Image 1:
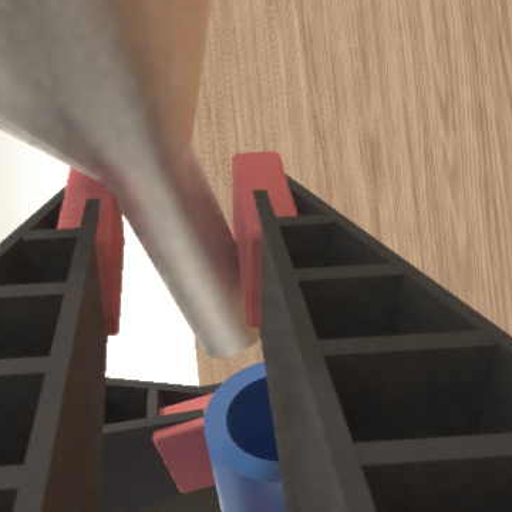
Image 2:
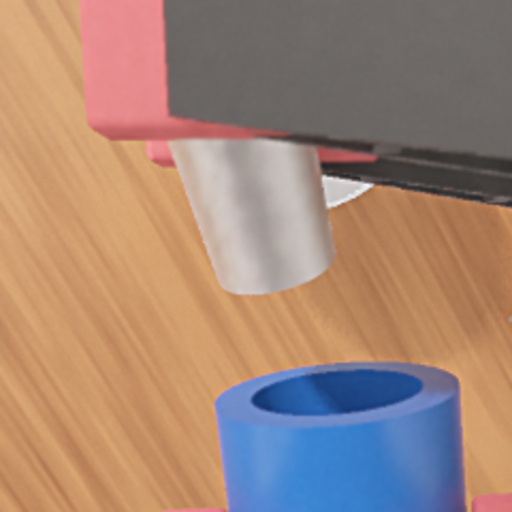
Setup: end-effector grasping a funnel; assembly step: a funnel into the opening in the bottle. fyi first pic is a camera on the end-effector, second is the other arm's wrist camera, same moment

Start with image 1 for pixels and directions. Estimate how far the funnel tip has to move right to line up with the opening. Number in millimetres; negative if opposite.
+4.2
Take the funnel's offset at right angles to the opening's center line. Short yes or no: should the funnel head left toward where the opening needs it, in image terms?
No
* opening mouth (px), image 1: [281, 414]
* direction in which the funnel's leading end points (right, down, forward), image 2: [0.21, 0.81, 0.55]
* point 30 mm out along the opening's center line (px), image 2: [302, 17]
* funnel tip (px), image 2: [277, 266]
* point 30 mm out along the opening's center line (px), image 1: [251, 226]
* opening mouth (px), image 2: [337, 391]
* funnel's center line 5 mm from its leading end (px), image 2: [260, 207]
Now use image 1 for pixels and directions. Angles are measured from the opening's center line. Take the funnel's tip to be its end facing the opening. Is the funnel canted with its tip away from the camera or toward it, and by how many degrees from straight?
Tip toward the camera, 8°
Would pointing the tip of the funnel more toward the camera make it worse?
Yes
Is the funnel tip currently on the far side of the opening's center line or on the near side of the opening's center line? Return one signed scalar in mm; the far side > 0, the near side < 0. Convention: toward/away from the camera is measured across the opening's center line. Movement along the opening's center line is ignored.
+3.8
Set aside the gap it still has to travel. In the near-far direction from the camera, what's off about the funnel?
It's too far from the camera.
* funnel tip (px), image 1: [235, 333]
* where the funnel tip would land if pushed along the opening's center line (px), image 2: [292, 407]
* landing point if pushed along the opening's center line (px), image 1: [247, 398]
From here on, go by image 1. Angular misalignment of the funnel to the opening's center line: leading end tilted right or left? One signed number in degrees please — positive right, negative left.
+15
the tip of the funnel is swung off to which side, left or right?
right
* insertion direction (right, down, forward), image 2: [0.08, 0.94, 0.32]
